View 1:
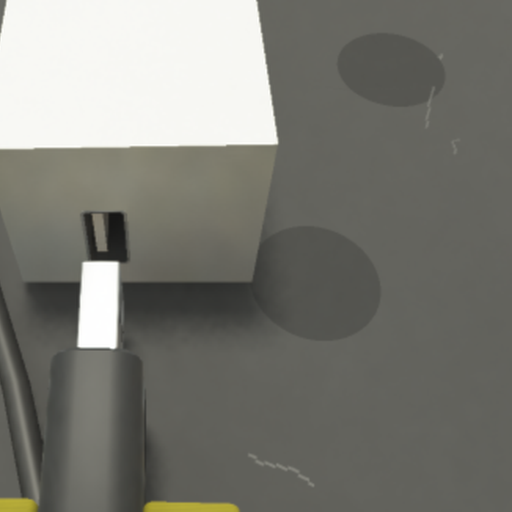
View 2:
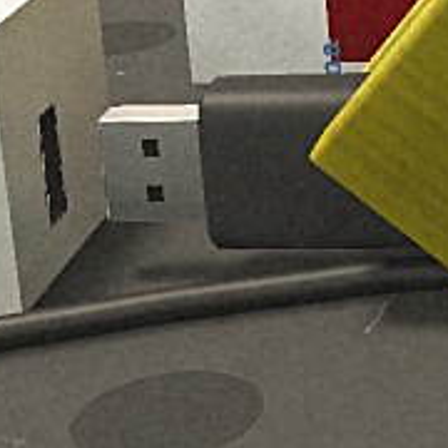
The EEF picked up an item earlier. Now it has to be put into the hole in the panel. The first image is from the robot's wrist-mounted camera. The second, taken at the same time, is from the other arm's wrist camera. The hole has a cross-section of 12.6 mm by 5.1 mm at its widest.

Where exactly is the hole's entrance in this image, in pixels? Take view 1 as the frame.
(106, 238)
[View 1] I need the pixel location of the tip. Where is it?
(104, 283)
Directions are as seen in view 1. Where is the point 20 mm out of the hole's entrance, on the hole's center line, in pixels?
(101, 388)
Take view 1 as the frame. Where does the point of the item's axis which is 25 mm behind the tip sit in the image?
(95, 499)
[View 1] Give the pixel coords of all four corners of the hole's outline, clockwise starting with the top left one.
(82, 212), (123, 211), (128, 262), (91, 262)
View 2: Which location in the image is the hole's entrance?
(52, 164)
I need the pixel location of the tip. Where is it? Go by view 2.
(109, 164)
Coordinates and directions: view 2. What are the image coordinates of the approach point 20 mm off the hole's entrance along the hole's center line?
(226, 160)
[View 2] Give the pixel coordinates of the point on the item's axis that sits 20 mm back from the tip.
(285, 161)
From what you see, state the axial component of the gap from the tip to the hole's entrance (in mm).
6.6 mm
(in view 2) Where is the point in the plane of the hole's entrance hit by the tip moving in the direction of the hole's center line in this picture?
(51, 165)
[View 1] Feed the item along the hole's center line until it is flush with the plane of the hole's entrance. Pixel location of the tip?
(106, 238)
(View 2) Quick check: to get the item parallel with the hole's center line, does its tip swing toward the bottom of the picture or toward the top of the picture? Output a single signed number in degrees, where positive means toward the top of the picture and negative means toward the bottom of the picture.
-0.3
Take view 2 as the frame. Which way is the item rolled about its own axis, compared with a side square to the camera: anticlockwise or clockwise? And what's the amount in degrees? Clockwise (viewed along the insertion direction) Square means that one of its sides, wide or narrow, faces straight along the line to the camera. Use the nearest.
Anticlockwise, 20.8°
